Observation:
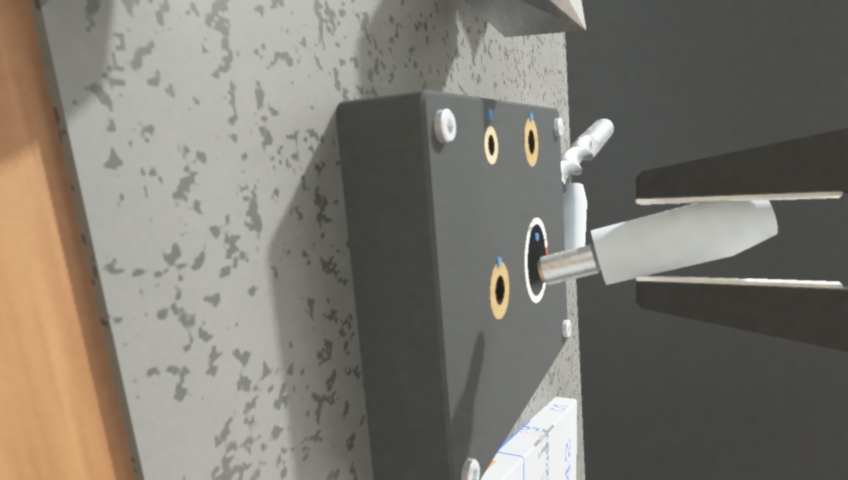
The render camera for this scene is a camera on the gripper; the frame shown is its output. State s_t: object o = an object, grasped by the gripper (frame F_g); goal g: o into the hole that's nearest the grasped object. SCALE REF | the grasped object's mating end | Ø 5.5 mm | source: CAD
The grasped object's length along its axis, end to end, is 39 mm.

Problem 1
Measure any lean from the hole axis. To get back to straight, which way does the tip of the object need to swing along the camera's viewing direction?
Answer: Away from the camera
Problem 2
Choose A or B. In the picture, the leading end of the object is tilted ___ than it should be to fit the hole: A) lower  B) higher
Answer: A
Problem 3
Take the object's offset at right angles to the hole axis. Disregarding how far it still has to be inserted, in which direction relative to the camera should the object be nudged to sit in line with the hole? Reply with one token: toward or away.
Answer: away
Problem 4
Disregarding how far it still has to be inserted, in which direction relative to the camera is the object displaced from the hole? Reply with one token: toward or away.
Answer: toward
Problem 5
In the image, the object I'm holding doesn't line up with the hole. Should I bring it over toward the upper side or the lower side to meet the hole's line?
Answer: lower
